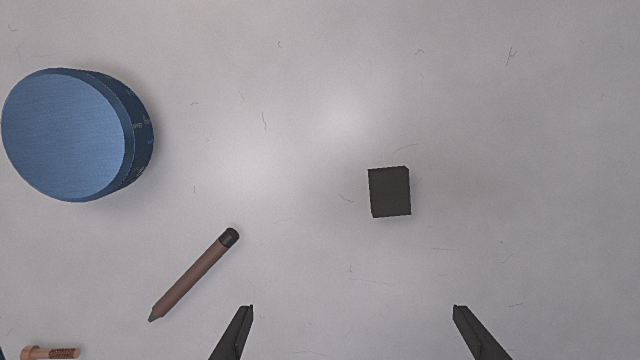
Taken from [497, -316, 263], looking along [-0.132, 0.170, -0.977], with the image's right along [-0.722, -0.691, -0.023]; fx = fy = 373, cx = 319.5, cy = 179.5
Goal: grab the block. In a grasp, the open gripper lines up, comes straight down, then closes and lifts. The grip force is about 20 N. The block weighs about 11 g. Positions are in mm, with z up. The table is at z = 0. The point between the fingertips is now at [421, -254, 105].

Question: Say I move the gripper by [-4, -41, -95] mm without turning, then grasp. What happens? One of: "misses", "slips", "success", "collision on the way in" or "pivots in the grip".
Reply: success

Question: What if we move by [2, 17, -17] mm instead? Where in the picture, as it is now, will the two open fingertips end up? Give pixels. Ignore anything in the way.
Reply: [235, 311] and [414, 311]

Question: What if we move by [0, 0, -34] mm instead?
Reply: [265, 278] and [432, 277]
